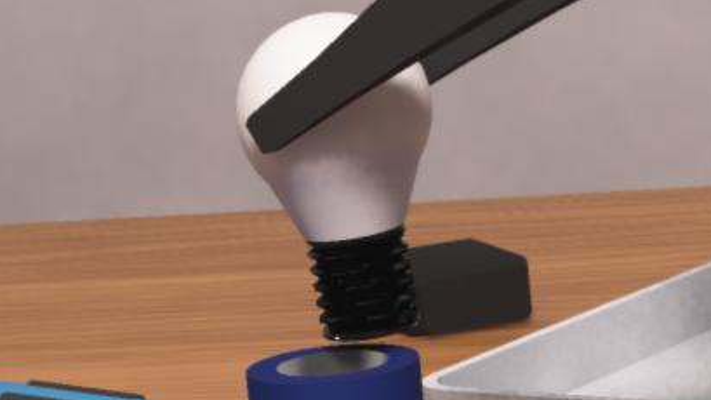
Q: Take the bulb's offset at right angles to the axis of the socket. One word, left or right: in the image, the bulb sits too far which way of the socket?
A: right
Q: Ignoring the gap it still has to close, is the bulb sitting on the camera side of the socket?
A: No
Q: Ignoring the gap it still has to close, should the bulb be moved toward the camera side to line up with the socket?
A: Yes
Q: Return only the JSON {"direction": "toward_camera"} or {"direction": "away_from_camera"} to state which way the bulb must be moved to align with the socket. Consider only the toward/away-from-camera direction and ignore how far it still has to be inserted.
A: {"direction": "toward_camera"}
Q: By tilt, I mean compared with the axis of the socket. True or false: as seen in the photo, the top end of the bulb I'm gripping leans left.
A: True
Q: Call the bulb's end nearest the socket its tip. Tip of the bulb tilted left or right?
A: Right
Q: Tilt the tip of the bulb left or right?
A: Left
